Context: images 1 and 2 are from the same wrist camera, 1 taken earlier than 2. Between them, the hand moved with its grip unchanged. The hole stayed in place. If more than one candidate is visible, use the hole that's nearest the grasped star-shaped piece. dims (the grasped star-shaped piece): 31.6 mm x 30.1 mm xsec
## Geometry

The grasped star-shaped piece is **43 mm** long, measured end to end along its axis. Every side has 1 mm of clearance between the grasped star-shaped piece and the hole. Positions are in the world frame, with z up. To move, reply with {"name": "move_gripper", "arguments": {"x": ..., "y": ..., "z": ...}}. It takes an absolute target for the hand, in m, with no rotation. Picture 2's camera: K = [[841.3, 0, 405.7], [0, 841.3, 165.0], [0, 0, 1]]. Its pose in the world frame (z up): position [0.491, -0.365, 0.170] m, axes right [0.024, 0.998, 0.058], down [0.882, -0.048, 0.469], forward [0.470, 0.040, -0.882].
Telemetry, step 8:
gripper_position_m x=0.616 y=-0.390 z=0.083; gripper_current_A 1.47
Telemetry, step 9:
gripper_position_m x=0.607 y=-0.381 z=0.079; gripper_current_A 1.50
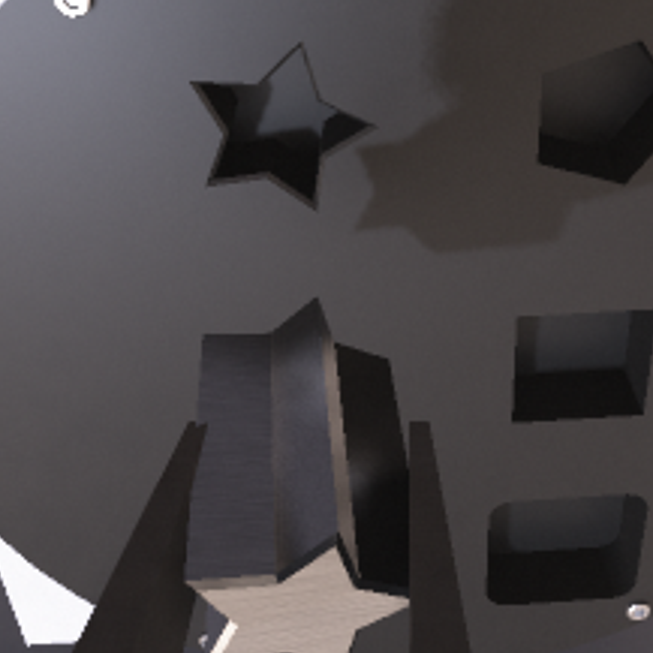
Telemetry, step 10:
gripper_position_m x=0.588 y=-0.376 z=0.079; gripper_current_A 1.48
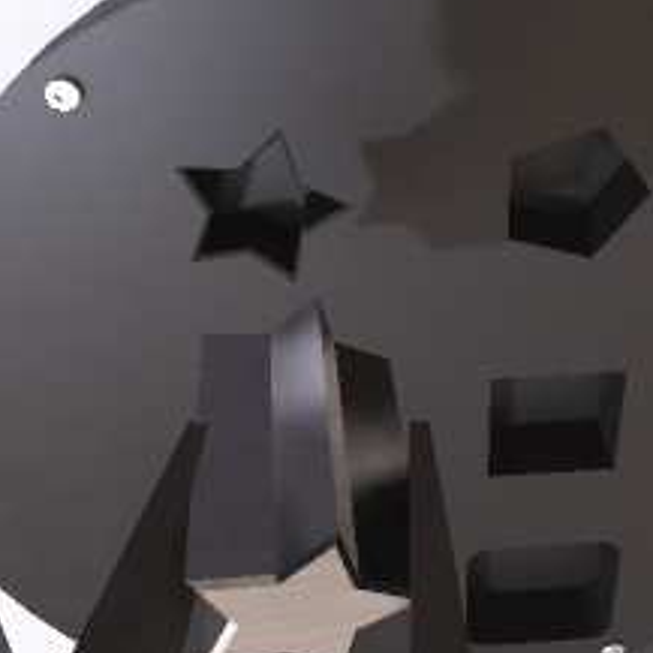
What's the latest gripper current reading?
1.48 A

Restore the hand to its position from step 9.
{"name": "move_gripper", "arguments": {"x": 0.607, "y": -0.381, "z": 0.079}}
